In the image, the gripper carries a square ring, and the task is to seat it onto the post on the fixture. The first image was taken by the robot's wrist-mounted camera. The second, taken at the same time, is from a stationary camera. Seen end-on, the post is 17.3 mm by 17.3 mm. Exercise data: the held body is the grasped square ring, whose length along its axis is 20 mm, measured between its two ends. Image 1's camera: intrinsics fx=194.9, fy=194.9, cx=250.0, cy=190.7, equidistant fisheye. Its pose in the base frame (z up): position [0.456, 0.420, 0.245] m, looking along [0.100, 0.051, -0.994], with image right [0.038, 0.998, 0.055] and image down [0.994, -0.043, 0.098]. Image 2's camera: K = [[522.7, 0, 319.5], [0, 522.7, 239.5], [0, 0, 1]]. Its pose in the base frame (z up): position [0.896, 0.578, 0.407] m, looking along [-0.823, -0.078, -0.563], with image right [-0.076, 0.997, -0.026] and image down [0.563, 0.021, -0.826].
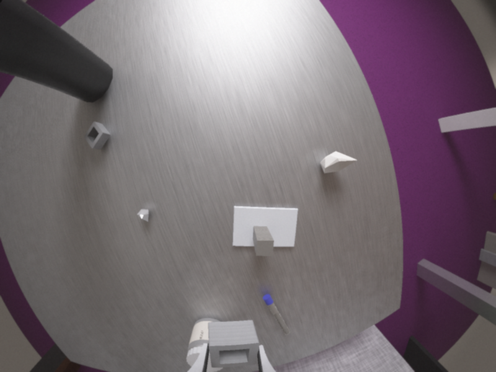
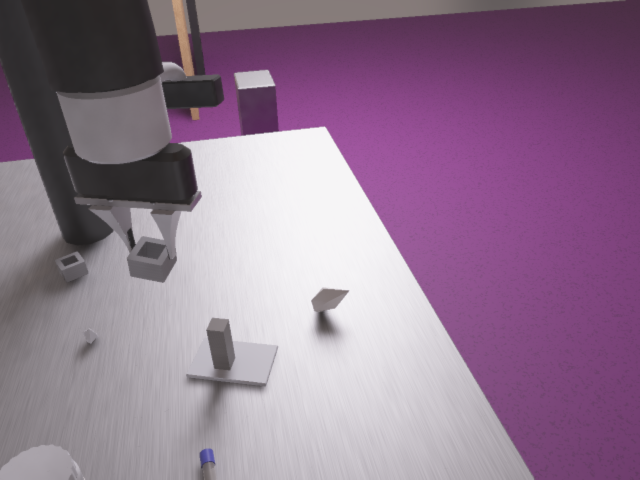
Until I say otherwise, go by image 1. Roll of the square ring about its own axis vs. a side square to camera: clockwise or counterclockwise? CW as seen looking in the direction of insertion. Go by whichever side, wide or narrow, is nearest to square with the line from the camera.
Clockwise
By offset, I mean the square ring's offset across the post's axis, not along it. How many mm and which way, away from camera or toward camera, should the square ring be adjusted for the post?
26.1 mm toward the camera.
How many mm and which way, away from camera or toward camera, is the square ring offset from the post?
26.1 mm away from the camera.
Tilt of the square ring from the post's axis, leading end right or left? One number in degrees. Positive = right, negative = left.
-7
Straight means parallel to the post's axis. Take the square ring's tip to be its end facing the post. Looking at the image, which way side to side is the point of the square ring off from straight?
Left
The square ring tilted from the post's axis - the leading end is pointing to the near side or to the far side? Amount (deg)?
6° to the near side
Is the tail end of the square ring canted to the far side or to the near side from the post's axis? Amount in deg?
6° to the far side
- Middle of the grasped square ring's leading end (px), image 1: (230, 334)
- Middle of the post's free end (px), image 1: (265, 248)
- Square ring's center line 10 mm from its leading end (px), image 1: (232, 345)
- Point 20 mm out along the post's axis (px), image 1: (267, 256)
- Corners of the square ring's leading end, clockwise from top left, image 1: (207, 321), (253, 319), (250, 343), (210, 345)
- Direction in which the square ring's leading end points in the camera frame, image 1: [-0.18, -0.19, 0.96]
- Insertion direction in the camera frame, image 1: [-0.06, -0.10, 0.99]
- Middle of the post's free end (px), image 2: (217, 324)
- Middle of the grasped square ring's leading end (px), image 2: (154, 268)
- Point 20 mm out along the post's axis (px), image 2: (214, 308)
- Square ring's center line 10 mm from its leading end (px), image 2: (152, 259)
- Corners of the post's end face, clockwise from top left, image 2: (212, 317), (228, 319), (223, 331), (206, 329)
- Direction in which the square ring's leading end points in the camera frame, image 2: [-0.09, 0.76, 0.65]
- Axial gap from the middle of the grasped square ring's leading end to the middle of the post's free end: 88.7 mm
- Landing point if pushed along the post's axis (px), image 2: (173, 344)
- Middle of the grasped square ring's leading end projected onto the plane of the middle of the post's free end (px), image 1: (233, 273)
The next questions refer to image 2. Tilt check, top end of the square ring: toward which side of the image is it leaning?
Right
